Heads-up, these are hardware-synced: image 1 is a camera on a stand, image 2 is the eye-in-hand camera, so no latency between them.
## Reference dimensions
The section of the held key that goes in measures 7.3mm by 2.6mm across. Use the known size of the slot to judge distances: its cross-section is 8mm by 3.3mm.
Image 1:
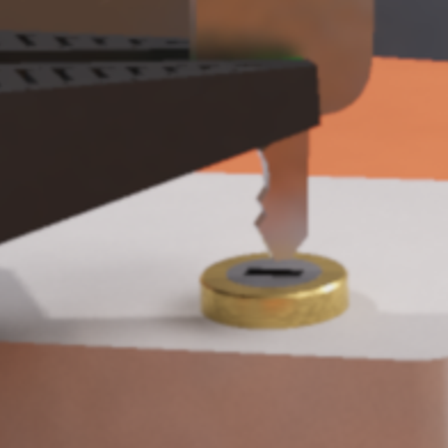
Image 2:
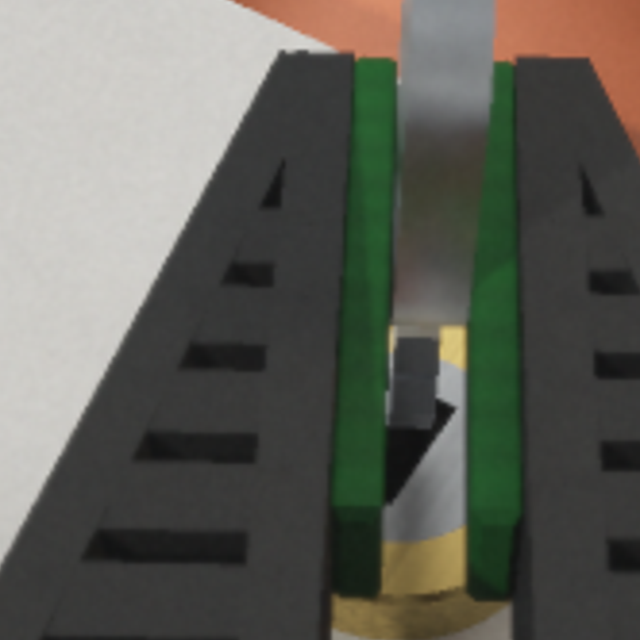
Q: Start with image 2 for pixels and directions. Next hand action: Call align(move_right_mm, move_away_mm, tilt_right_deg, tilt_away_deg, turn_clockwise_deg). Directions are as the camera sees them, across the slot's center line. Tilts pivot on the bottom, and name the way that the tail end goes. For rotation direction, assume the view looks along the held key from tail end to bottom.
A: align(-0.4, -0.8, -1, -2, 30)
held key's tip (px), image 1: (279, 257)
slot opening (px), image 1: (273, 272)
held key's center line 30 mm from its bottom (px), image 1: (281, 43)
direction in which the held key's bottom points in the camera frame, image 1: [-0.03, 0.95, 0.31]
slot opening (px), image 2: (401, 443)
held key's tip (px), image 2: (410, 412)
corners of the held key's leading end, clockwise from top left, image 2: (388, 396), (431, 398), (431, 428), (387, 427)
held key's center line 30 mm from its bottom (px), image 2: (437, 67)
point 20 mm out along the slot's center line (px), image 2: (411, 243)
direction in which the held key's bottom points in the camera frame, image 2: [-0.06, 0.77, 0.63]
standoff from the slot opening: 2 mm
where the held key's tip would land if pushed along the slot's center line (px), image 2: (408, 433)
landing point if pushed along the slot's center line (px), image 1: (280, 273)
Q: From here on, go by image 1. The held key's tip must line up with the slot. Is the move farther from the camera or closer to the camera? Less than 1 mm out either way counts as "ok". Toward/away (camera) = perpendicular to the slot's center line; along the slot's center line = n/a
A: ok
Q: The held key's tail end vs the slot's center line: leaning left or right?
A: right
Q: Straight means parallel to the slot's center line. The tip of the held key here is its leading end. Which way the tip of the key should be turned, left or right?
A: It should be turned to the right.
